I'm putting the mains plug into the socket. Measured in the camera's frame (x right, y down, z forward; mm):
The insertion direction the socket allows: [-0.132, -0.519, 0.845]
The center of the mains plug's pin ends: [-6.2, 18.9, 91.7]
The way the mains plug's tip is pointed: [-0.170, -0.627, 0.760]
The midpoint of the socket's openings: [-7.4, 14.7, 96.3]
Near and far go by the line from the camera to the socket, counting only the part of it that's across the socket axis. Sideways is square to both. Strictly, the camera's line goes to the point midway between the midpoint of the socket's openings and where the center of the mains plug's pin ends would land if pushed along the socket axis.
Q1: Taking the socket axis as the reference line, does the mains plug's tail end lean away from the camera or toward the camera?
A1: Away
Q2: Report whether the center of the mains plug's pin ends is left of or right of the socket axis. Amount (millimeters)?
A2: 0 mm
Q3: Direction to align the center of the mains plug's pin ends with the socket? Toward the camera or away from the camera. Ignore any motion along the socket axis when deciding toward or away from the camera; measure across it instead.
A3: Toward
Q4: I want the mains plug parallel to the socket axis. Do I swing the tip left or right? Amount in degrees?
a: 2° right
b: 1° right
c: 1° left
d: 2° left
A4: a
